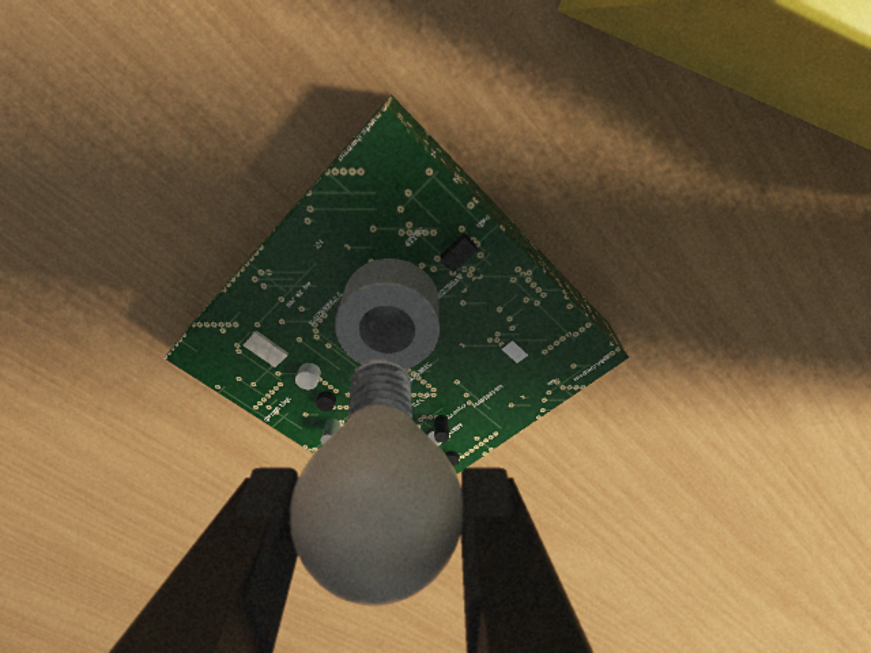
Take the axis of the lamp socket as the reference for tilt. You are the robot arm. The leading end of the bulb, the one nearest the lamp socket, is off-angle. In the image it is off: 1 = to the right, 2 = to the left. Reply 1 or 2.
2
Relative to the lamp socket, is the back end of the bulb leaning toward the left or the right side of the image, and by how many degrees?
Toward the right side, 6 degrees
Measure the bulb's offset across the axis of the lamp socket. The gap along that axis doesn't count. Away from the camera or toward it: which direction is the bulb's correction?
Toward the camera.
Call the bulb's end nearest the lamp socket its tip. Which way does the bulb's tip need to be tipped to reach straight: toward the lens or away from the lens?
Away from the lens, by 9°.
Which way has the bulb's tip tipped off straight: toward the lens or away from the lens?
Toward the lens, by 9°.
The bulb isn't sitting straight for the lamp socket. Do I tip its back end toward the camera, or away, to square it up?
Toward
